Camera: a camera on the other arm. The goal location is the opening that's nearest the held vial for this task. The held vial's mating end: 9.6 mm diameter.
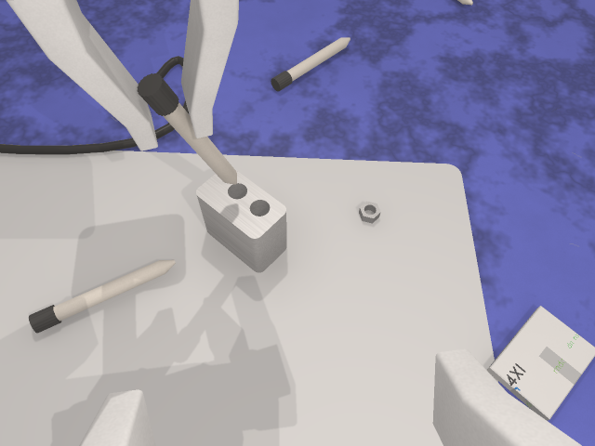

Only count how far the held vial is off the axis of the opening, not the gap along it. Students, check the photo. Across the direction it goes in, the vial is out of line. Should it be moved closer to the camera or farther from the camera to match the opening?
Farther
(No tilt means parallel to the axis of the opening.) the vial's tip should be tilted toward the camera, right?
yes
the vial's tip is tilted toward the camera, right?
no
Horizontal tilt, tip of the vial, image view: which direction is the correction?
Left
